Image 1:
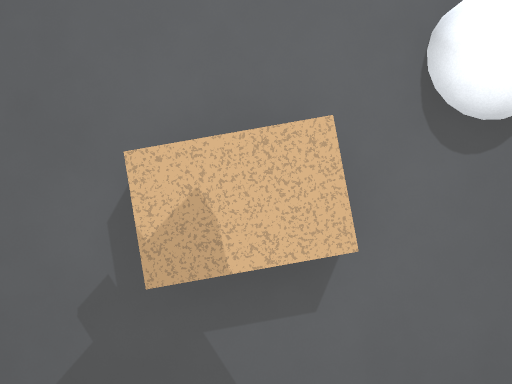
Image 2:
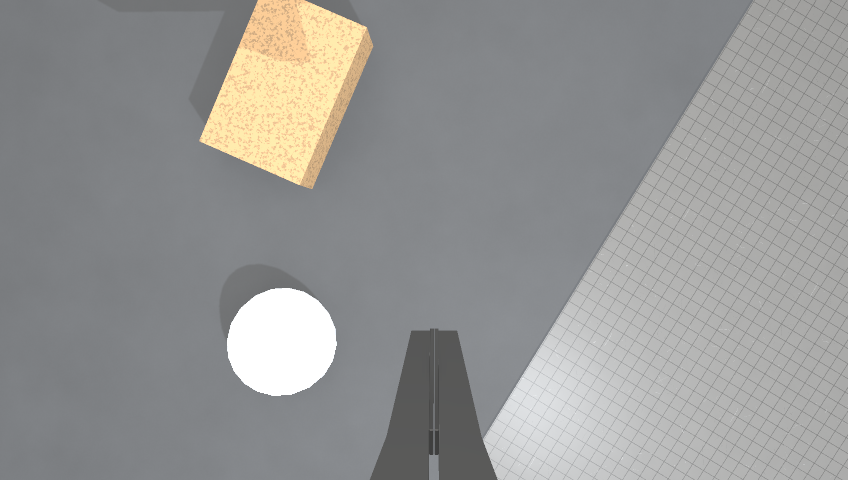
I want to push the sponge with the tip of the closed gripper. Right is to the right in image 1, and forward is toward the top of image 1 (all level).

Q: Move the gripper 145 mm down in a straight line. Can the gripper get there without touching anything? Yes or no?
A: No
